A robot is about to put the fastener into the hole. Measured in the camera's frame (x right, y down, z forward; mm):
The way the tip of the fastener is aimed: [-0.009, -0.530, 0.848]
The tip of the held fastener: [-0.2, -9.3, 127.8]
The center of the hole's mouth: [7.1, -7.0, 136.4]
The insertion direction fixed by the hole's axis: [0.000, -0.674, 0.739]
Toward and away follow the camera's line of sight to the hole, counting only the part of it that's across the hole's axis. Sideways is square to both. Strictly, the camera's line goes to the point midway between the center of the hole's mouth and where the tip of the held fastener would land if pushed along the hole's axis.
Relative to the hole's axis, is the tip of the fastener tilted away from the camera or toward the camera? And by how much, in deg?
Away, 10.3 deg

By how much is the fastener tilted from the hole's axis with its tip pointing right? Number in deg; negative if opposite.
-1.0

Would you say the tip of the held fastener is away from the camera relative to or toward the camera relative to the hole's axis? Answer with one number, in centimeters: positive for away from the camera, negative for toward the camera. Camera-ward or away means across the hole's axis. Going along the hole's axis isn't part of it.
-0.78

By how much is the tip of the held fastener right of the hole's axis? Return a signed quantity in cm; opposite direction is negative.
-0.69
